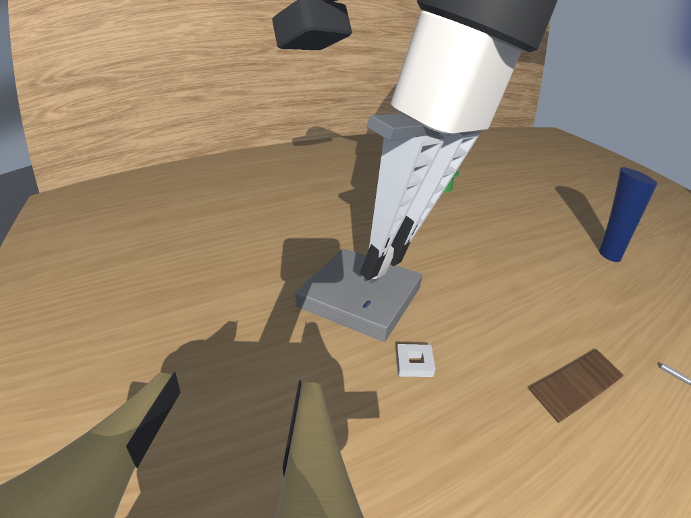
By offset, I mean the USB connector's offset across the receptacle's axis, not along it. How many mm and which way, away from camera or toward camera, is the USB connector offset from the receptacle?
2.5 mm away from the camera.
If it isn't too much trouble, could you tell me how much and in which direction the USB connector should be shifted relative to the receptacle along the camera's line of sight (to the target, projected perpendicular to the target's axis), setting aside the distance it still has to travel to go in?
2.5 mm toward the camera
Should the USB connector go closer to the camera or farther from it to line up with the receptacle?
Closer
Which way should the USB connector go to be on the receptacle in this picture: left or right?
left
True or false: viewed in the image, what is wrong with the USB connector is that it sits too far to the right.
True
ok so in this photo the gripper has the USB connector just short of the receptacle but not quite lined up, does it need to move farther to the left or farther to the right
farther to the left
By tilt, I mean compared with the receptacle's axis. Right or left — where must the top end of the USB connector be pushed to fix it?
It must be pushed to the left.
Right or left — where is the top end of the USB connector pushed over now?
It is pushed over to the right.
